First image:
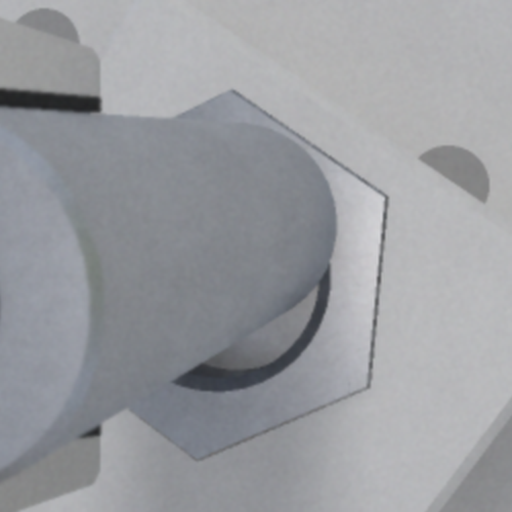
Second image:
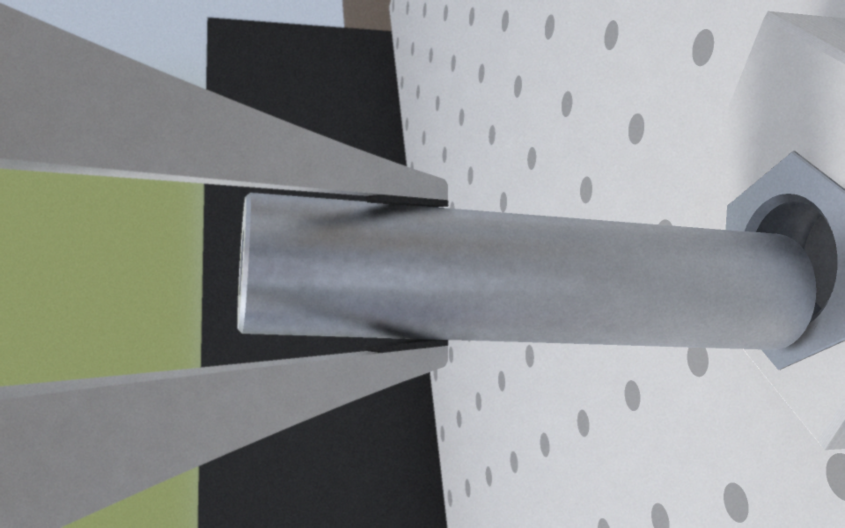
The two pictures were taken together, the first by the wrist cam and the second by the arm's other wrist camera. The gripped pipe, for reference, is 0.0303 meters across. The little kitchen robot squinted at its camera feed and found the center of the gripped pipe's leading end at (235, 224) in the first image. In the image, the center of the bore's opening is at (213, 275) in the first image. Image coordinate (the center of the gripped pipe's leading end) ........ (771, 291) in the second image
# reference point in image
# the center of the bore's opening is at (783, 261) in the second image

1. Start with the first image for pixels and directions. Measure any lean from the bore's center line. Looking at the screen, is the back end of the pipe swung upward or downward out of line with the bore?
downward
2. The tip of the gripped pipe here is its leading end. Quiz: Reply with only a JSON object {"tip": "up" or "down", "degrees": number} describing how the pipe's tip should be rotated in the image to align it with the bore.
{"tip": "down", "degrees": 3}
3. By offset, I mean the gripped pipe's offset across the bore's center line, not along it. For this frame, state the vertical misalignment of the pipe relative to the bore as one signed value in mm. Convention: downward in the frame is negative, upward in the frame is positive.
+7.8 mm
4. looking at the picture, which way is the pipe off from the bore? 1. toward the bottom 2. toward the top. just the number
2
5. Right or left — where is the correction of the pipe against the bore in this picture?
Left
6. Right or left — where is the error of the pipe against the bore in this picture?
Right
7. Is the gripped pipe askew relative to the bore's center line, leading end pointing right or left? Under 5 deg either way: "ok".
ok
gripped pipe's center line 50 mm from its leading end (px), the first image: (160, 242)
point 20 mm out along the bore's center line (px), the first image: (188, 278)
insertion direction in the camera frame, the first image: [0.28, 0.00, 0.96]
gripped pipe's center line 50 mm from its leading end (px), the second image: (598, 282)
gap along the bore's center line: 1.0 mm
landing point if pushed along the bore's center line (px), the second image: (774, 291)
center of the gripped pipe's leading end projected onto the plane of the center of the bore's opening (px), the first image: (236, 224)
